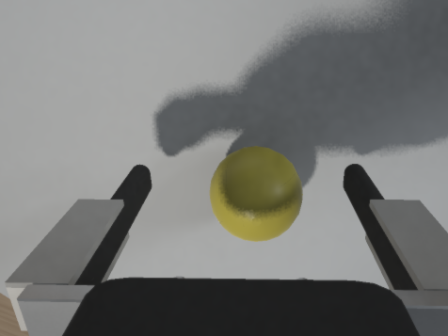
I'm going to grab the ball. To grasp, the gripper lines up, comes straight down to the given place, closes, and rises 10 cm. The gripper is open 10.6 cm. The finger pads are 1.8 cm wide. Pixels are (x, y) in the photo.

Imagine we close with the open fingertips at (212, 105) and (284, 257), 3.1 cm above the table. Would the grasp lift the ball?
Yes.
